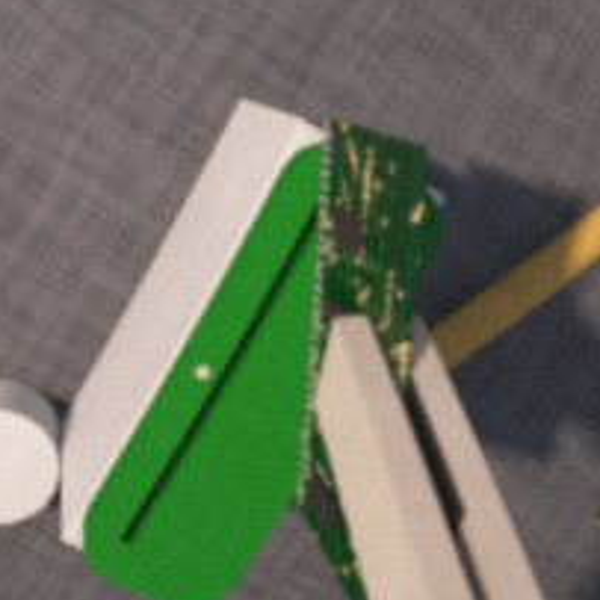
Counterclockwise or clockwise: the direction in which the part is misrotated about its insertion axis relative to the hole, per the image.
counterclockwise
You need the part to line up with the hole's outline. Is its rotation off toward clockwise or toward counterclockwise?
It's off toward counterclockwise.
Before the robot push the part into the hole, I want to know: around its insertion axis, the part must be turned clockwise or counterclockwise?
Clockwise
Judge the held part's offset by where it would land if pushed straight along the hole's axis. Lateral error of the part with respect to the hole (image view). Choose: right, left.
Right
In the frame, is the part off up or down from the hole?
up
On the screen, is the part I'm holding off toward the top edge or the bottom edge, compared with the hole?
top
